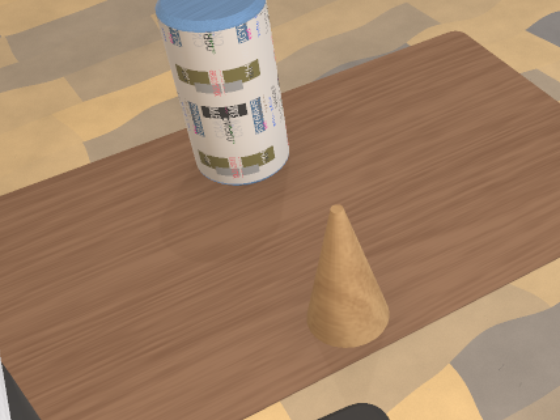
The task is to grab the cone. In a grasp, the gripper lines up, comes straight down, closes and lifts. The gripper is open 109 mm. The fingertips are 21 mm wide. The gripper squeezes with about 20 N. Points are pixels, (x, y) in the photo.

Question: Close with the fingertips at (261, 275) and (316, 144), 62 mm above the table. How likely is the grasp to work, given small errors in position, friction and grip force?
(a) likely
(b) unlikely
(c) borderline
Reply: b
